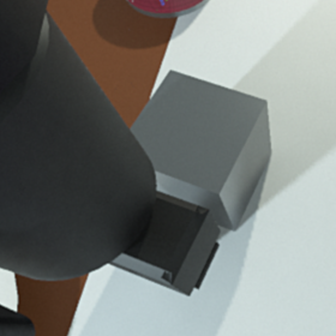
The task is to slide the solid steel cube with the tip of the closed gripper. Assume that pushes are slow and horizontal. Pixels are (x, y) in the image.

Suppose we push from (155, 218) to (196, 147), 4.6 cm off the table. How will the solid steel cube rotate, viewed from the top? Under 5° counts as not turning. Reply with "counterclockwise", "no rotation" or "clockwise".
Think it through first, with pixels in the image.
In the image, it goes mostly up.
The center of mass is at (204, 154). Projected to the push's height, it's at (199, 142).
The push's line passes through the center of mass.
Pushing up, through the center of mass, slides it with almost no turn.
Answer: no rotation
